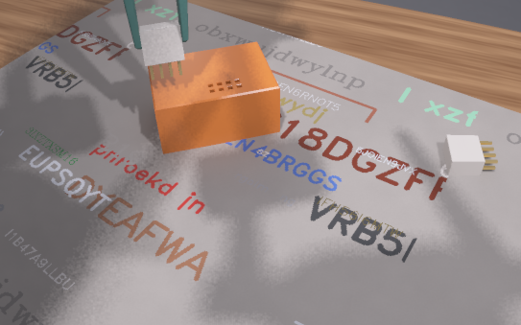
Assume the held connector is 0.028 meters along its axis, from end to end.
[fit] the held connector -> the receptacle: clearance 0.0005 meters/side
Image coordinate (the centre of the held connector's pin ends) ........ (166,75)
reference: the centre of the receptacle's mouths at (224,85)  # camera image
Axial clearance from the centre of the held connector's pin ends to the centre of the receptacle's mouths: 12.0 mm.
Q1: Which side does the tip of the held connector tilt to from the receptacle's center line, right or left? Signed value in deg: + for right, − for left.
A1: 2

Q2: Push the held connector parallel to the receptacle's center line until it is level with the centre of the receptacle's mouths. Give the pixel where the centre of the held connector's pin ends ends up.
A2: (169,92)

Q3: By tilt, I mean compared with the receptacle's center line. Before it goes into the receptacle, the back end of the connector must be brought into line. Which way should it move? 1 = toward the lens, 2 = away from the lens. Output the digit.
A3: 1

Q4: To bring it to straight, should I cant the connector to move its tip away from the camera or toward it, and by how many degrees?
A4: Tip away from the camera, 16°

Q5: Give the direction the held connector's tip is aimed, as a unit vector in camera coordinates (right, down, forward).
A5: [0.10, 0.95, 0.30]

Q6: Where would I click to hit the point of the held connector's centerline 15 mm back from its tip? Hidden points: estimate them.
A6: (162,49)

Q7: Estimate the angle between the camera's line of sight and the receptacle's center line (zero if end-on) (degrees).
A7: 52
